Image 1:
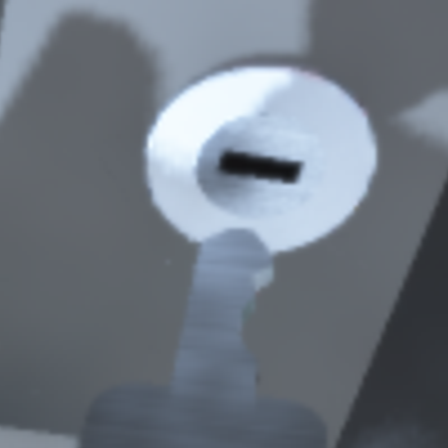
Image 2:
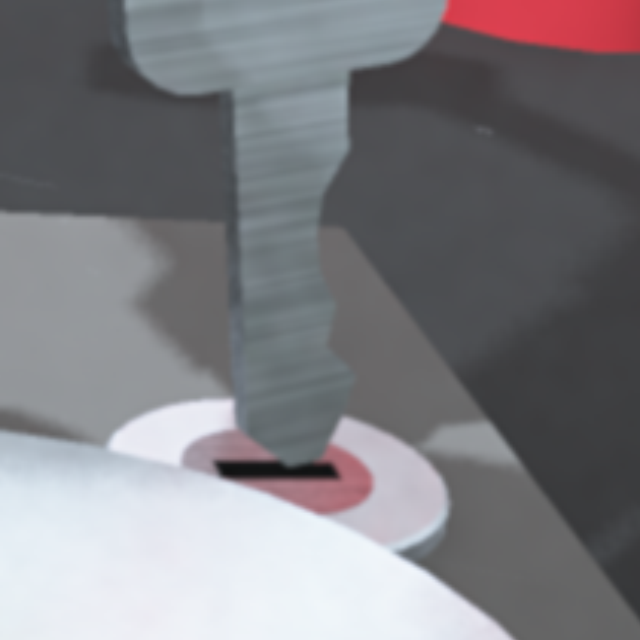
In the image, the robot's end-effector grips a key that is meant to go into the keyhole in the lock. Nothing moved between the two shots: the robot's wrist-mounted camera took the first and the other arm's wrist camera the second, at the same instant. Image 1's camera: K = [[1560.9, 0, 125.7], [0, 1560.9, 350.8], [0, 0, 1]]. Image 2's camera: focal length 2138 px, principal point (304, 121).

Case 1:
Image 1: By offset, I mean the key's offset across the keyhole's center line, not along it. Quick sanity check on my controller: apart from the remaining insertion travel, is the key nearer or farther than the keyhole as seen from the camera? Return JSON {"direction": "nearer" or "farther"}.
{"direction": "farther"}
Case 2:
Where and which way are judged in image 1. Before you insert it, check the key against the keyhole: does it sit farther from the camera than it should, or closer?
Farther
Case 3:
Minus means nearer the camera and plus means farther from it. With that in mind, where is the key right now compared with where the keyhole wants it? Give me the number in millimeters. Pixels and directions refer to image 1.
+6.2 mm
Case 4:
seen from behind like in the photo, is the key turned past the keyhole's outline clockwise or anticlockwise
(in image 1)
anticlockwise
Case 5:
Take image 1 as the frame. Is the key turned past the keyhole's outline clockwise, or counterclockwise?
counterclockwise
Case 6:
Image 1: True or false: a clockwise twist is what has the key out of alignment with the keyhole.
False
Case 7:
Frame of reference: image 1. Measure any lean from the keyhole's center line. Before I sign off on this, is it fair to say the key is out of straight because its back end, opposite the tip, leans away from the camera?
No
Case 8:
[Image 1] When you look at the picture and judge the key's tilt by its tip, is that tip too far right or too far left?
The tip is too far right.
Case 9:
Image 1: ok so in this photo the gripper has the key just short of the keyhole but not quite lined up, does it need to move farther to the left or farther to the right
farther to the right
